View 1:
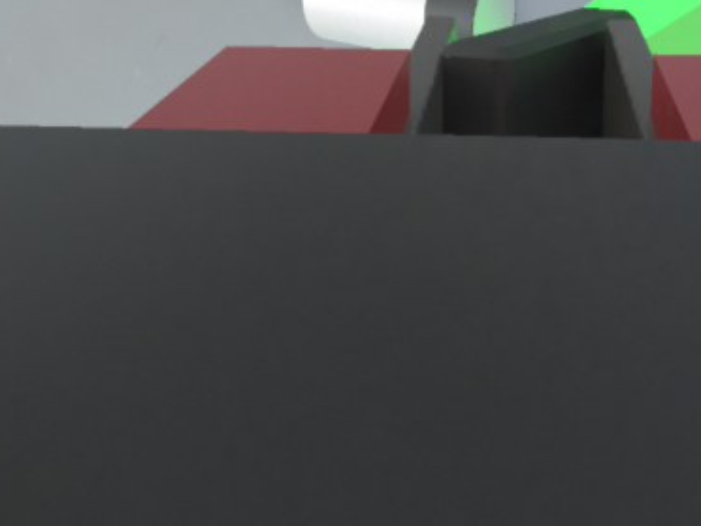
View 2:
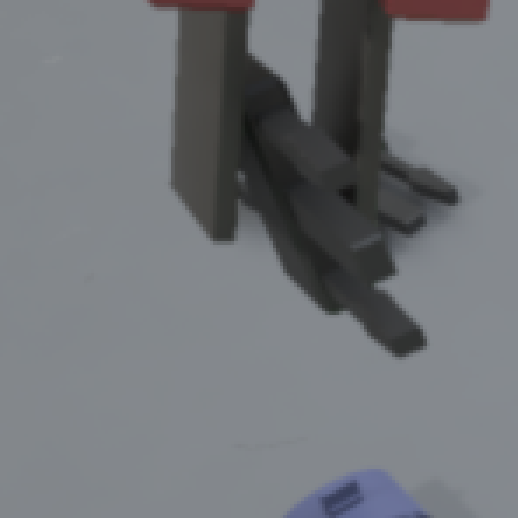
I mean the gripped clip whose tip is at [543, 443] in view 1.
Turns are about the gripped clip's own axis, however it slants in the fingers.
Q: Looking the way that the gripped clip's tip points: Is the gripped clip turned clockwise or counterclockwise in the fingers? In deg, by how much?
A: 25° clockwise
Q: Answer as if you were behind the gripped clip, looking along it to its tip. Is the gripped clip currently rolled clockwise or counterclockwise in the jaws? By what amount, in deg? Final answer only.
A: 25° clockwise
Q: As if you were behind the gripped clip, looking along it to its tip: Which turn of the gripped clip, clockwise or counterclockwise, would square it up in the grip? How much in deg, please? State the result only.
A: 25° counterclockwise
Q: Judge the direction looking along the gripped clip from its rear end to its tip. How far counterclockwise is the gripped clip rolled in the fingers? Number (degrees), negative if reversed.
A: -25
